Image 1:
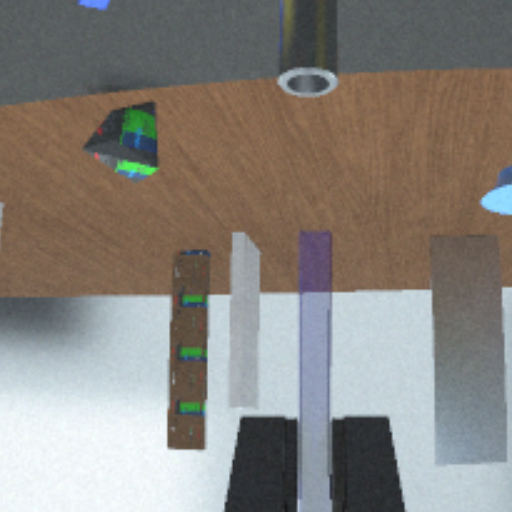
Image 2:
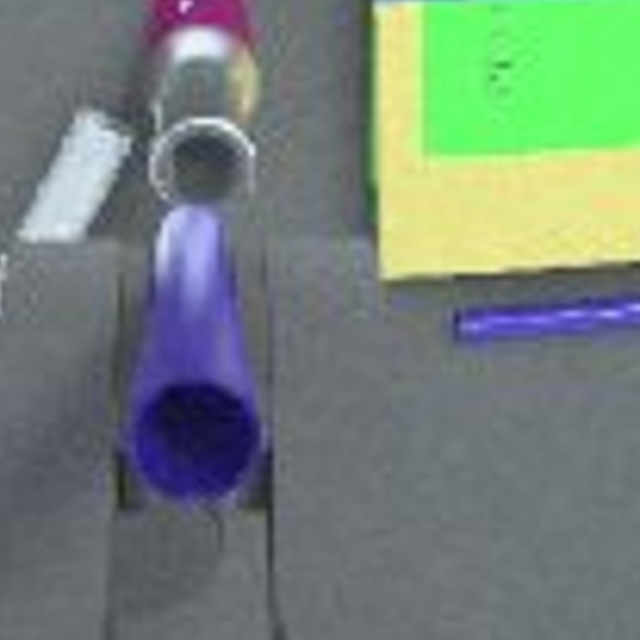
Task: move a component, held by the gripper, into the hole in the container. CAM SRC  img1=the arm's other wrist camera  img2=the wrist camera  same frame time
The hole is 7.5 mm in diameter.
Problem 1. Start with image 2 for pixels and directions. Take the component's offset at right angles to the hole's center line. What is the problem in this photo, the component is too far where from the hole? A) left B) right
A
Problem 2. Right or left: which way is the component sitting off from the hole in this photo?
left
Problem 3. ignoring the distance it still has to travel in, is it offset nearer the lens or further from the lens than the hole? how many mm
nearer the lens, 1 mm
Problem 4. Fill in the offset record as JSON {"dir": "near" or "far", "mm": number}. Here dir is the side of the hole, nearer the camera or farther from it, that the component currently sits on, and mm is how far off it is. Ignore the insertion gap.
{"dir": "near", "mm": 1}
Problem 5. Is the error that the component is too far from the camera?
No
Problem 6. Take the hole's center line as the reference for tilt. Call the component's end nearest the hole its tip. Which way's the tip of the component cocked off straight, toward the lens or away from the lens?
Away
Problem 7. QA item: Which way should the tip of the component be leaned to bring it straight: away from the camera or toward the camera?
The tip should be leaned 12° toward the camera.
